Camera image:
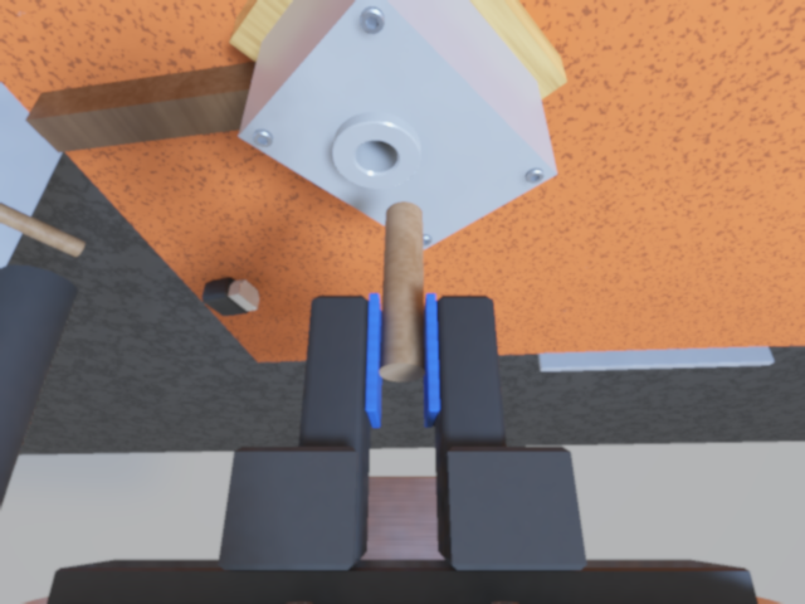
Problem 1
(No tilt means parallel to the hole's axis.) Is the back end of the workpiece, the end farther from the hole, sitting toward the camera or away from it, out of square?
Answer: Toward the camera

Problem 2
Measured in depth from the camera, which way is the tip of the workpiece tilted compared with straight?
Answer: Away from the camera

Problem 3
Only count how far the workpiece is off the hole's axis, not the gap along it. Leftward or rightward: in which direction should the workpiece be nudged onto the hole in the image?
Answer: Leftward
